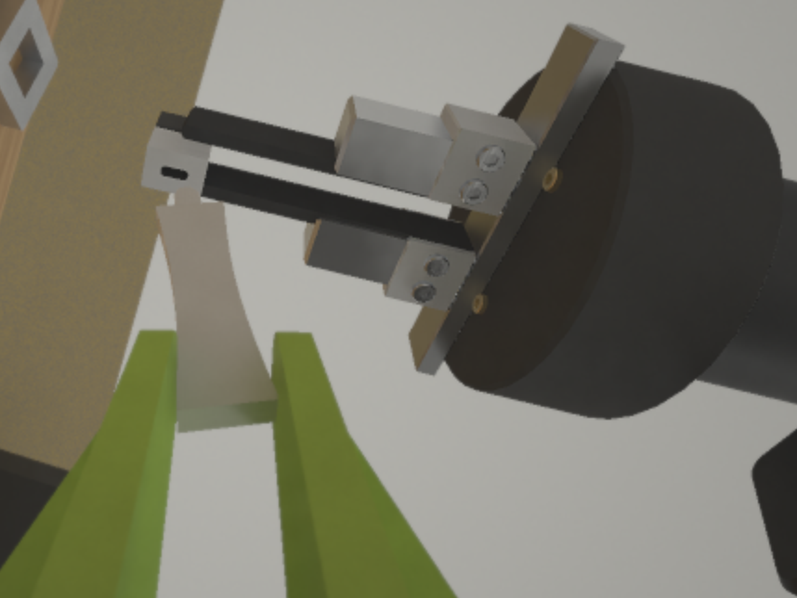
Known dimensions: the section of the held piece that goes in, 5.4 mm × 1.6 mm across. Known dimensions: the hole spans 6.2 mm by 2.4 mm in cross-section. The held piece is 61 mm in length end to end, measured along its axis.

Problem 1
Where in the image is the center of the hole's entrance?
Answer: [174, 173]
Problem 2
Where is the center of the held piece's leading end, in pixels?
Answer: [185, 188]
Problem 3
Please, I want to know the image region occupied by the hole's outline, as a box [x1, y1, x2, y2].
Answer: [160, 166, 188, 180]
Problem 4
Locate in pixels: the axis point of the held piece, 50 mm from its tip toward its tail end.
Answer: [216, 355]
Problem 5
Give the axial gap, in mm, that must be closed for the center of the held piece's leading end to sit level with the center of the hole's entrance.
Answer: 5.2 mm
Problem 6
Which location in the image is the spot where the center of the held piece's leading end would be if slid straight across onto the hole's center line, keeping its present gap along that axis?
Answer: [171, 183]
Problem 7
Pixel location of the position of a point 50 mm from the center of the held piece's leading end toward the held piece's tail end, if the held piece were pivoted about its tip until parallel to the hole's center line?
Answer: [148, 344]
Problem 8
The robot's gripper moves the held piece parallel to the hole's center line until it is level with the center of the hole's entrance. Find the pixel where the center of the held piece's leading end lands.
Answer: [188, 178]
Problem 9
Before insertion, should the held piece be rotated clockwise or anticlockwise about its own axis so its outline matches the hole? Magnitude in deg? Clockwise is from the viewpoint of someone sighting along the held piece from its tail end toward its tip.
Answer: Clockwise, 13°
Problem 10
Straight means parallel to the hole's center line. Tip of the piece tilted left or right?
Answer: Left
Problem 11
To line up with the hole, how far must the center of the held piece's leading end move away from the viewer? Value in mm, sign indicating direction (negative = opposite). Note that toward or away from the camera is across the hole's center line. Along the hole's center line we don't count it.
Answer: -0.3
